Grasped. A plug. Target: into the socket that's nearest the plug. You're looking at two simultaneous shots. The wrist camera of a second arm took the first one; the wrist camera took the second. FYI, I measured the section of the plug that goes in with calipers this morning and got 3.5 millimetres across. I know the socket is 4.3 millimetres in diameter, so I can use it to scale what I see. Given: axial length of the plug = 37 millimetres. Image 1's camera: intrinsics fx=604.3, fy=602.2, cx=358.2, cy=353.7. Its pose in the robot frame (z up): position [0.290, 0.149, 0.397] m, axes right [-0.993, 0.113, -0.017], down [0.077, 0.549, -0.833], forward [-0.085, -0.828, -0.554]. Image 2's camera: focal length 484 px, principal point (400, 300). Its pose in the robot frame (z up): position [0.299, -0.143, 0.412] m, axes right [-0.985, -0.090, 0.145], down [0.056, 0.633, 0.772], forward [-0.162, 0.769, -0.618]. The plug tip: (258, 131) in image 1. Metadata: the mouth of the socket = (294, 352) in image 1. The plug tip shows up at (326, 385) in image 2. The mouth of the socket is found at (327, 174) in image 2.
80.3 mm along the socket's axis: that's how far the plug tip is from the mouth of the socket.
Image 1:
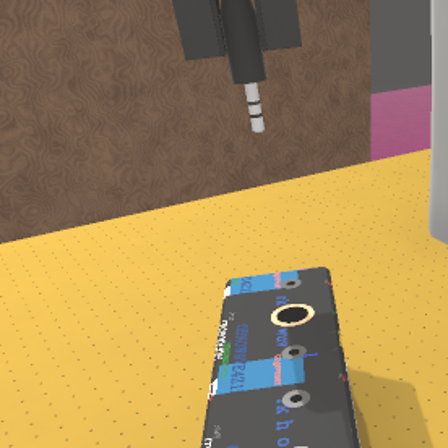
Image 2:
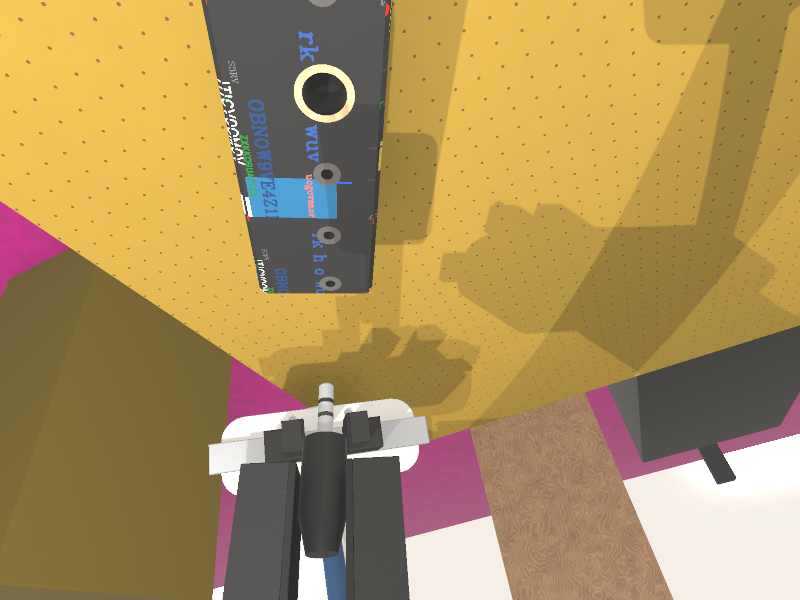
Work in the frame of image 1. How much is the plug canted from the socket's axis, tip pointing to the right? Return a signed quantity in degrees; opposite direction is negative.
0
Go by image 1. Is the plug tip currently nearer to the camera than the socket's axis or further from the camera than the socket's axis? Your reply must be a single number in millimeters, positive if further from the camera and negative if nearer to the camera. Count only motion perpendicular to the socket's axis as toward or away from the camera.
-2.1
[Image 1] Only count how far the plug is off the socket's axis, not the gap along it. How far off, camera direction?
2.1 mm too close to the camera.
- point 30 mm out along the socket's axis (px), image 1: (281, 280)
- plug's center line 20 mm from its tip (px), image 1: (245, 57)
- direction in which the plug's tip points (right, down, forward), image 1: [0.09, 0.82, 0.56]
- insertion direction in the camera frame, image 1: [0.09, 0.82, 0.56]
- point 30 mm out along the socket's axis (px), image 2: (324, 234)
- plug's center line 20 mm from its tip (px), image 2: (324, 467)
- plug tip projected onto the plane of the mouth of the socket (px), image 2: (331, 179)
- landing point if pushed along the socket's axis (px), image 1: (298, 354)
